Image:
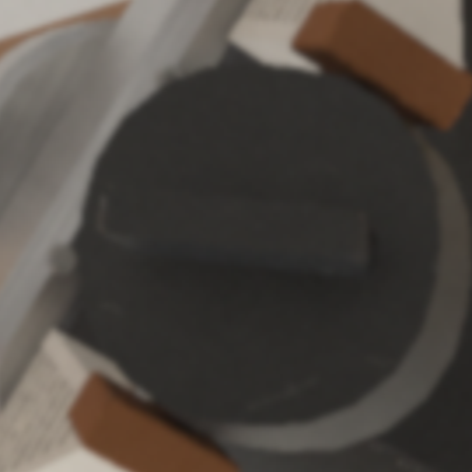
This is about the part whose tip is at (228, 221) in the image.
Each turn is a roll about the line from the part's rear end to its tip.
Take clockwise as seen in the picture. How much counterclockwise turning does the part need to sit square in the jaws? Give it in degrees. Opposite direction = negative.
-25
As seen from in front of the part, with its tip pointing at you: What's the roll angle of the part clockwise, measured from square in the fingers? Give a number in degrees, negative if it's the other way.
-25
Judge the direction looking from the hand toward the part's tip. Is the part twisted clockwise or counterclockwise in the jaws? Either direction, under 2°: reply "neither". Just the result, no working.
clockwise
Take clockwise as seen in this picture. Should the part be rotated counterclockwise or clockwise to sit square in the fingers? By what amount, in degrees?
clockwise, 25°
